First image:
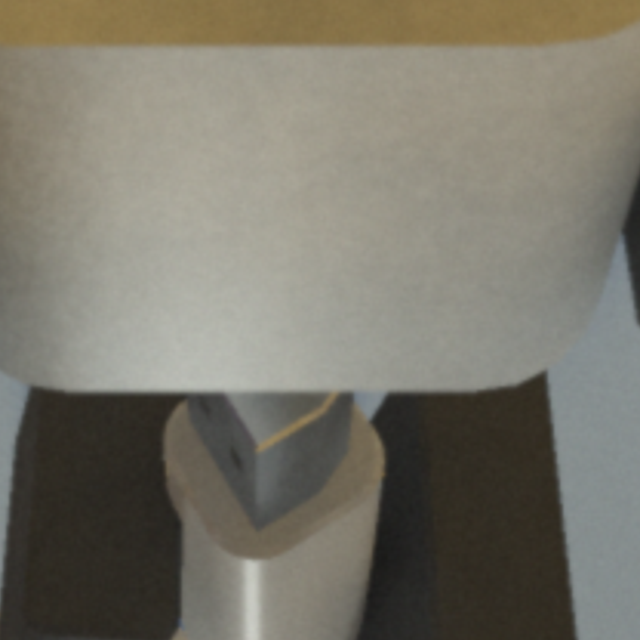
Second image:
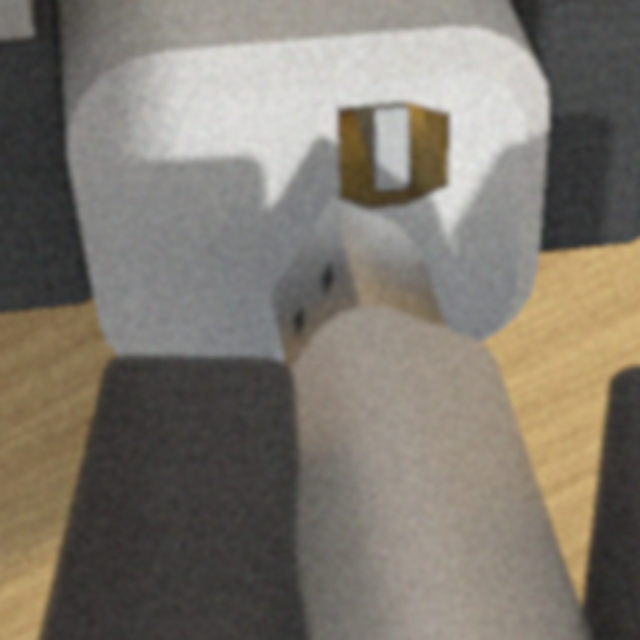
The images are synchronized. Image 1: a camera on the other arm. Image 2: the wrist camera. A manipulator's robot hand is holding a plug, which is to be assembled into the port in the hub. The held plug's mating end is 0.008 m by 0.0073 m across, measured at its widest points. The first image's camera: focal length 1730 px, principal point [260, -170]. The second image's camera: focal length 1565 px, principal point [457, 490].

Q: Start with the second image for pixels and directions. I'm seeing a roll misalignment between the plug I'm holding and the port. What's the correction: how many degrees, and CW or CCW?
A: 32° CCW
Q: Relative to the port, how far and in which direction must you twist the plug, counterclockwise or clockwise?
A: Twist it 32° counterclockwise.
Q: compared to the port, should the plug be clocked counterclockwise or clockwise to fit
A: counterclockwise
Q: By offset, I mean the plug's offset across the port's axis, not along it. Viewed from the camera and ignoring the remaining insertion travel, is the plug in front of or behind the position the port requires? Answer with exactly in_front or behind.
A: in_front
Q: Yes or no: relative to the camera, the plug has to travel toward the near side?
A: No
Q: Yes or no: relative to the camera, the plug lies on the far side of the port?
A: No
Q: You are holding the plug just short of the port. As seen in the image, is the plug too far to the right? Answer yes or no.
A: No
